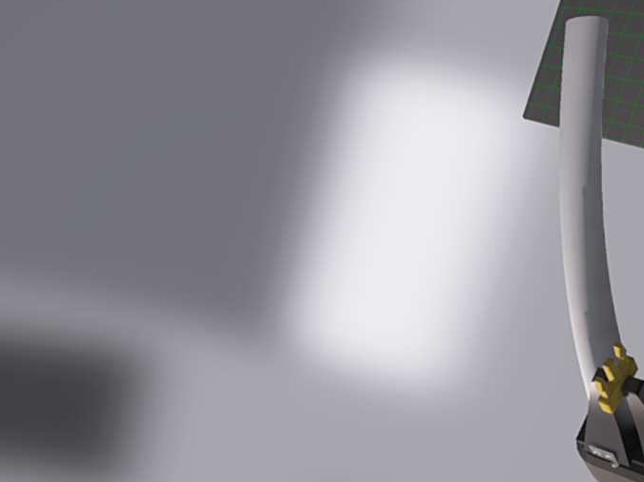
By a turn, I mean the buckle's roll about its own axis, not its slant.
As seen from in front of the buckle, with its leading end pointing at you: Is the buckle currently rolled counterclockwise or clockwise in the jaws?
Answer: clockwise
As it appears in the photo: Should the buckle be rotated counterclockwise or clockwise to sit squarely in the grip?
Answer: counterclockwise
